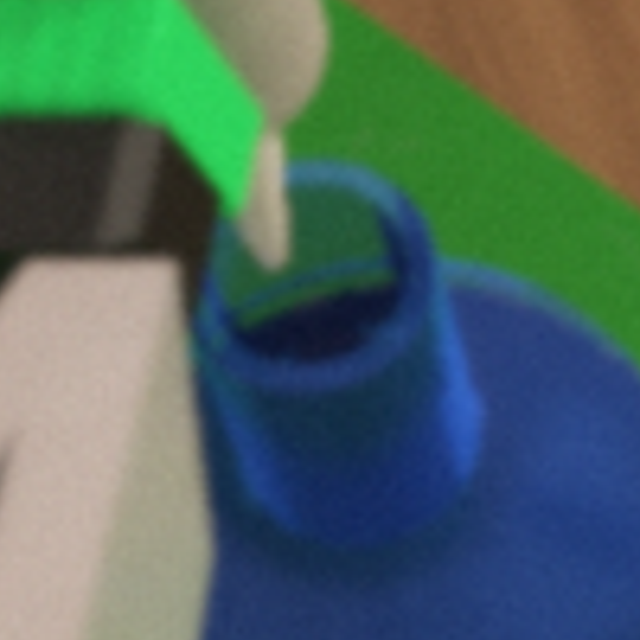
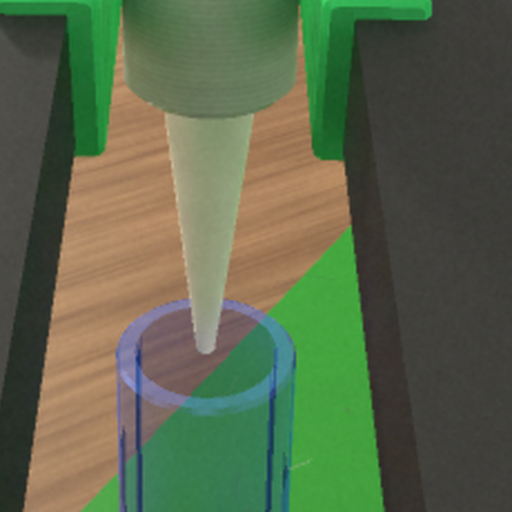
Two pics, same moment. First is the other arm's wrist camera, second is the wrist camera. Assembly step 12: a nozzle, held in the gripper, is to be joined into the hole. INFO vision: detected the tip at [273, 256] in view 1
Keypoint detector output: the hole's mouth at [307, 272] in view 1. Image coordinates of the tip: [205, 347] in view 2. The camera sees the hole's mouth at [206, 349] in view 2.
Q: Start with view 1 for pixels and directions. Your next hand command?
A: It's lined up and straight, so guide it straight in.
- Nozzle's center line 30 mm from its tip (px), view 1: [198, 40]
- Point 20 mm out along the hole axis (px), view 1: [263, 136]
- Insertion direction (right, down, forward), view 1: [0.02, 0.45, 0.89]
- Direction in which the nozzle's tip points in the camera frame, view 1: [0.02, 0.45, 0.89]
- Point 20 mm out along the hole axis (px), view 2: [208, 170]
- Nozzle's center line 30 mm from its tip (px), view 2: [209, 64]
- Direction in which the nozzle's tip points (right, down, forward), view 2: [-0.01, 0.93, 0.37]
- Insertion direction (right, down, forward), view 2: [-0.01, 0.93, 0.37]
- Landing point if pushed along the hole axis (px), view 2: [205, 363]
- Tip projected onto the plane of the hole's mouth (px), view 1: [277, 268]
